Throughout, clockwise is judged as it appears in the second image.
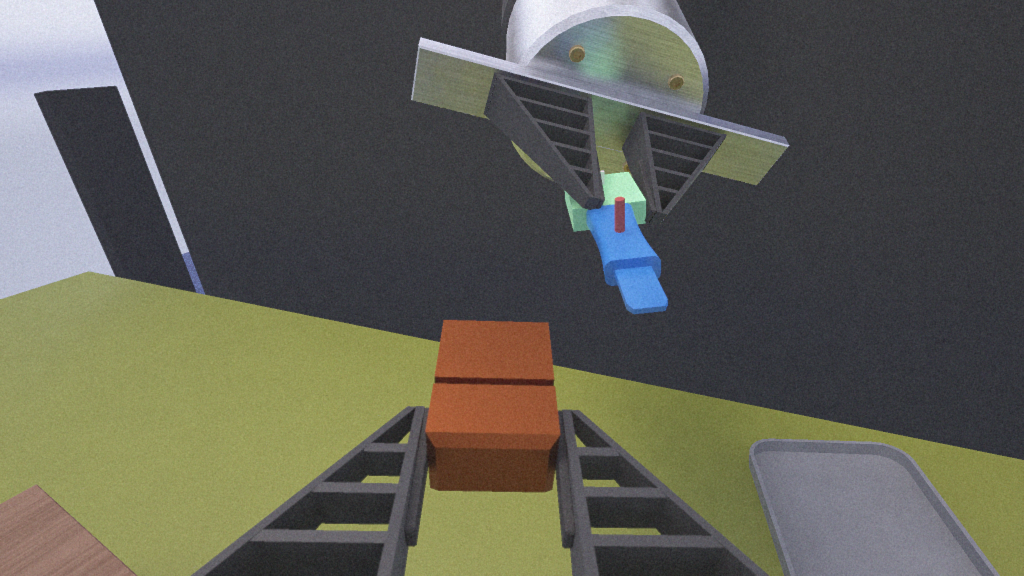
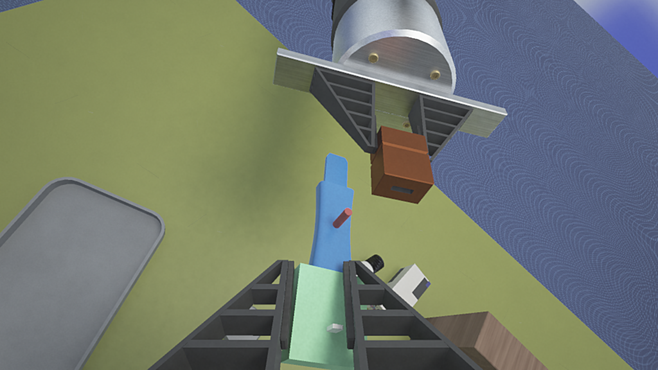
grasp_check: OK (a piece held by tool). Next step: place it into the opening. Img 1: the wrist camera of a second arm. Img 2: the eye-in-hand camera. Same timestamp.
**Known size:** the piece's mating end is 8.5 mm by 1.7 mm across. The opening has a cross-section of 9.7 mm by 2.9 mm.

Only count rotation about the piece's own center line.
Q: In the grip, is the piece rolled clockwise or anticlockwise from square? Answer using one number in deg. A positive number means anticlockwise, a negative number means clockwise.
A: -22
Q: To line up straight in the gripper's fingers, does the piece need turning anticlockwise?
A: yes
